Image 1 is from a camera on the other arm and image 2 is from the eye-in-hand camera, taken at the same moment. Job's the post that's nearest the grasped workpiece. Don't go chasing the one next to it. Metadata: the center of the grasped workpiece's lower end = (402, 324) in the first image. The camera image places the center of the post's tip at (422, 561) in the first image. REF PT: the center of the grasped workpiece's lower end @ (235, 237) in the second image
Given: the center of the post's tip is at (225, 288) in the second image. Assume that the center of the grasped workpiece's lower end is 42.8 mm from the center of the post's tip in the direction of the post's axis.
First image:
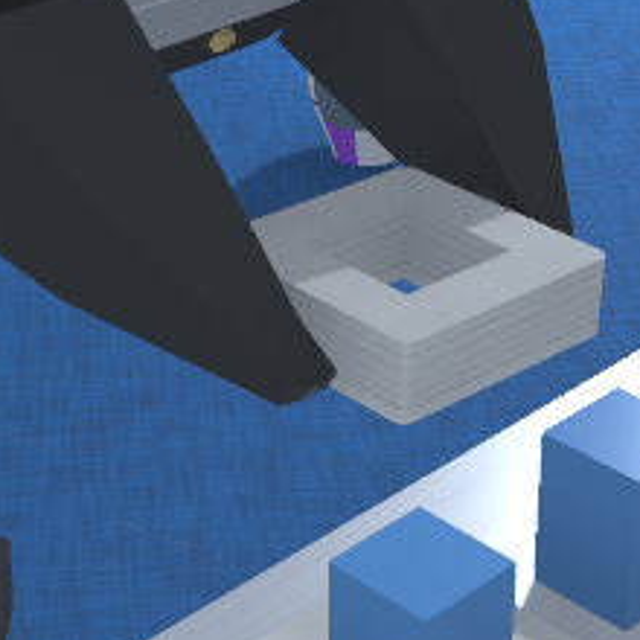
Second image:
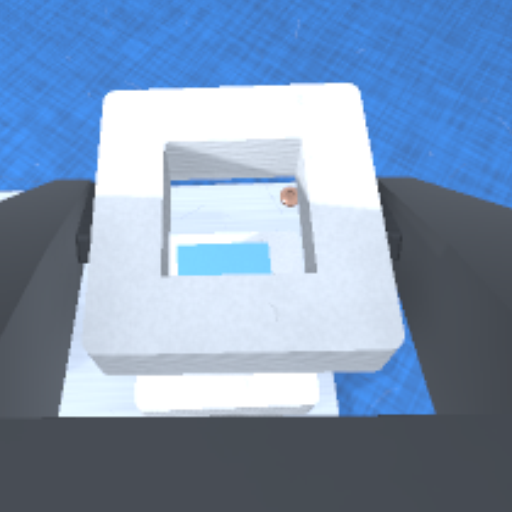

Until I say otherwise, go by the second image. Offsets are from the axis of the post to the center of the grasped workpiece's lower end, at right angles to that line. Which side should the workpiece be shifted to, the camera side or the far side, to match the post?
The far side, 5 mm.
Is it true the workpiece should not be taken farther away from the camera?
No
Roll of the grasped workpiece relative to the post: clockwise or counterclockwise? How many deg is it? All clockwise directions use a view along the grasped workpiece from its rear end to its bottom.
2° clockwise
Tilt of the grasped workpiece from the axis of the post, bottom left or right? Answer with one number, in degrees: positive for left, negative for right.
-3
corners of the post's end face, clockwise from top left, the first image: (328, 561), (419, 506), (516, 562), (425, 621)
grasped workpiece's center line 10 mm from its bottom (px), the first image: (405, 266)
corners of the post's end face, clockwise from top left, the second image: (177, 245), (268, 241), (278, 336), (178, 339)
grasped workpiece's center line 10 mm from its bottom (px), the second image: (235, 212)
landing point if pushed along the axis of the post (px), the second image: (226, 312)
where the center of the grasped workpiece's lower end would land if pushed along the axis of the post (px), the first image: (398, 547)
